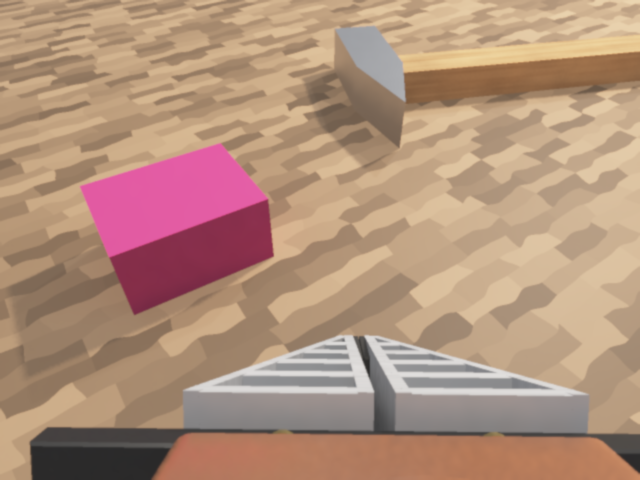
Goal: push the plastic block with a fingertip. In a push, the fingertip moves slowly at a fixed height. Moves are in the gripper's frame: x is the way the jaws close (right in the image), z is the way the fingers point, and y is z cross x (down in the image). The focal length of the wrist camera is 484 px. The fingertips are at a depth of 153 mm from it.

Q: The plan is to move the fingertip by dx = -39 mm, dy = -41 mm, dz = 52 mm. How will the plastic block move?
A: It slides, and turns counterclockwise by about 20° (seen from above).

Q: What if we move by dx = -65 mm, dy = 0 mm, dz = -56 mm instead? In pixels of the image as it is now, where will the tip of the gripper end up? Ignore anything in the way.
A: [55, 440]
